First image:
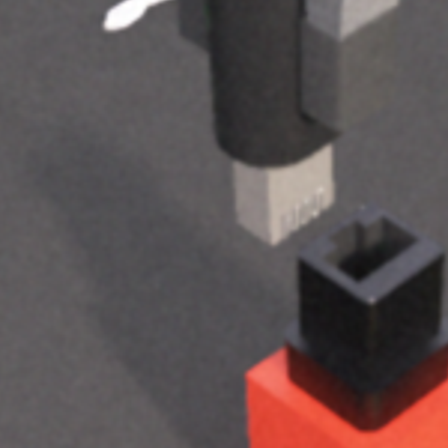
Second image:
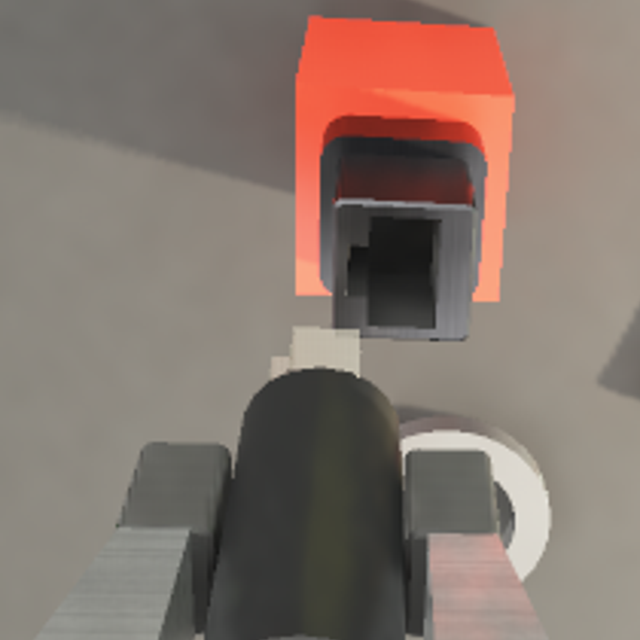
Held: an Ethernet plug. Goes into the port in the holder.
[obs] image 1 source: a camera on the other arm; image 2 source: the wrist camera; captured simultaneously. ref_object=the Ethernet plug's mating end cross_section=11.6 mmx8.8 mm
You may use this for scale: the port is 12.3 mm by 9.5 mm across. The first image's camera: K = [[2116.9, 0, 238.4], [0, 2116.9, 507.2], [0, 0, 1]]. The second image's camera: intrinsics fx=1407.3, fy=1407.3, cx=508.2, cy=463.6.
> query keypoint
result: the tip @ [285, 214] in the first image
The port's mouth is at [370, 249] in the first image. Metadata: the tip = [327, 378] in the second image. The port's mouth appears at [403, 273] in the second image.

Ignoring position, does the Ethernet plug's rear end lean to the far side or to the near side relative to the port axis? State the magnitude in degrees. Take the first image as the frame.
Near side, 1°
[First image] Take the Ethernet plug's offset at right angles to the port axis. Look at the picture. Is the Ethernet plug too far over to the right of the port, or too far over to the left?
left
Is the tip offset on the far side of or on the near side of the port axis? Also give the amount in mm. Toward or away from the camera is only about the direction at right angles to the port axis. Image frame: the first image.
Near side, 0.9 mm
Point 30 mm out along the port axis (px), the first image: [372, 73]
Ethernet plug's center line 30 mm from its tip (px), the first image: [277, 34]
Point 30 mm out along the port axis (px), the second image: [406, 403]
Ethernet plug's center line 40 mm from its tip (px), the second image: [309, 610]
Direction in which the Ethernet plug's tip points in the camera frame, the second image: [-0.08, -0.51, 0.86]
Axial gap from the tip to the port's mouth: 7.4 mm
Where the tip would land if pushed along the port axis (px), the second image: [329, 348]
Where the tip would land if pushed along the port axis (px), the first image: [286, 254]
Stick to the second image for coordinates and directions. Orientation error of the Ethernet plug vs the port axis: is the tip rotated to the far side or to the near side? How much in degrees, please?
Near side, 1°
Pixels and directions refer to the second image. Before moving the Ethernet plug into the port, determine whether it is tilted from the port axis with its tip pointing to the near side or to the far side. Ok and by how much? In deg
Near side, 1°
